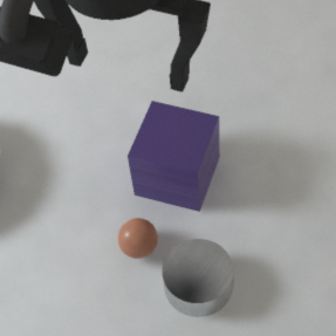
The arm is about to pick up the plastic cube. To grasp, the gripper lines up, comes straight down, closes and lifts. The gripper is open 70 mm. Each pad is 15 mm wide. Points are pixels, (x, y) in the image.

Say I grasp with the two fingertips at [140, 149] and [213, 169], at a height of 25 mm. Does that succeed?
Yes
